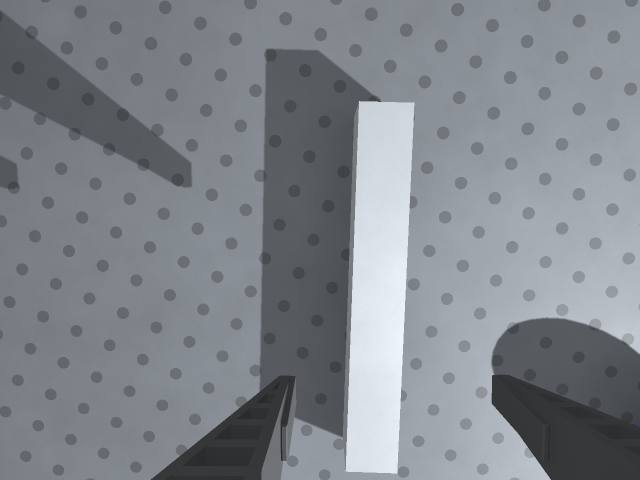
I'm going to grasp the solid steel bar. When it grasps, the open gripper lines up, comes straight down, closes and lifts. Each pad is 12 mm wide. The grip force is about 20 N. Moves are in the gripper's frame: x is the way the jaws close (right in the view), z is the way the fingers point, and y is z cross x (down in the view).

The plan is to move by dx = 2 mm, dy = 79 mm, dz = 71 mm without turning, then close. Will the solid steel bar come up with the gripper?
No

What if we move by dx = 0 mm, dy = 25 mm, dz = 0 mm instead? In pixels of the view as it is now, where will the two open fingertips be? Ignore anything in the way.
[296, 451] and [489, 451]

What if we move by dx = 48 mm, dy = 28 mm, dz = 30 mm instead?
[402, 417] and [564, 417]
